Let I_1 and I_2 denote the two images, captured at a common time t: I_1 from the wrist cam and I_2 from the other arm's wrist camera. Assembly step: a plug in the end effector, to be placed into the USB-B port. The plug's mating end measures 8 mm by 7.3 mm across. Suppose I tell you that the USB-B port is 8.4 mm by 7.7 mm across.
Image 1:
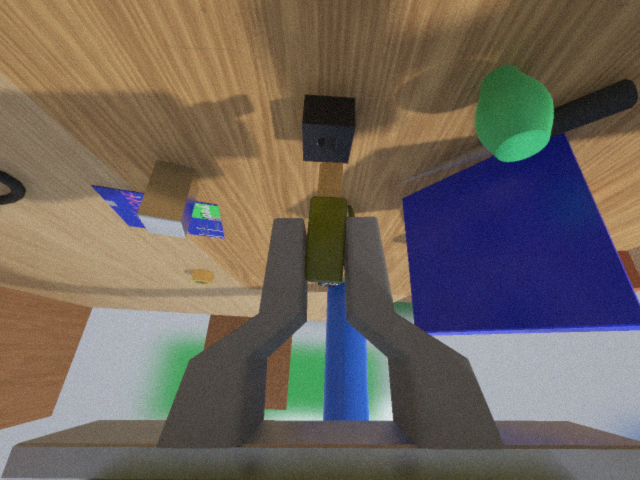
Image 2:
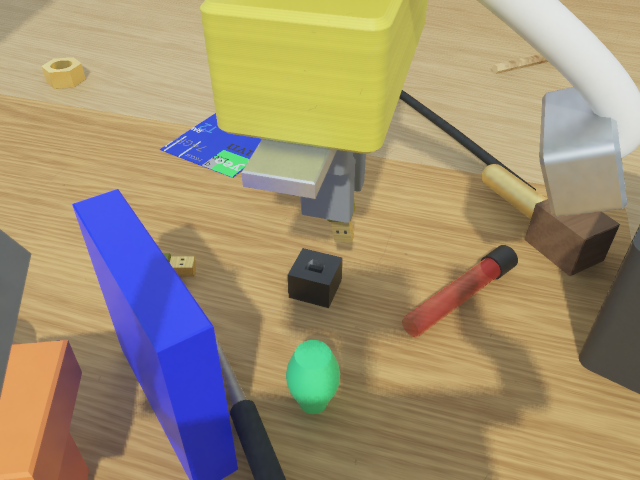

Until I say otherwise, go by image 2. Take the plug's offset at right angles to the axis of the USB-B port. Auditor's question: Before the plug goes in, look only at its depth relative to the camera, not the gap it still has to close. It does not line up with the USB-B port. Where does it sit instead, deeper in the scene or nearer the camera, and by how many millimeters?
Nearer the camera, 5.6 mm
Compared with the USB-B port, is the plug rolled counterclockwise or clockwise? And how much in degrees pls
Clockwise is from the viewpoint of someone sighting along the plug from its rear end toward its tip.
Counterclockwise, 4°
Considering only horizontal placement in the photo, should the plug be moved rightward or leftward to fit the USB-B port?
It should be moved leftward.
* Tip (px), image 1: (331, 168)
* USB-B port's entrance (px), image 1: (327, 145)
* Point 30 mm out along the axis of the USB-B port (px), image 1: (324, 209)
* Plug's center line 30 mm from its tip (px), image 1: (325, 259)
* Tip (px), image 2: (345, 237)
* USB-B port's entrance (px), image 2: (315, 266)
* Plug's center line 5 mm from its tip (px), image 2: (343, 228)
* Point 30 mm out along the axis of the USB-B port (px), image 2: (315, 216)
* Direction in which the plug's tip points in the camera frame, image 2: [0.16, 0.80, 0.58]
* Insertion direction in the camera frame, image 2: [-0.01, 0.76, 0.65]
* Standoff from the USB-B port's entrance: 23.1 mm
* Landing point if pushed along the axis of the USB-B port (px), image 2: (343, 274)
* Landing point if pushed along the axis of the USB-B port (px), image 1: (333, 116)
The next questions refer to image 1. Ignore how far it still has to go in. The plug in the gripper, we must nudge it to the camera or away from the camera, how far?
Away from the camera, 14.4 mm.
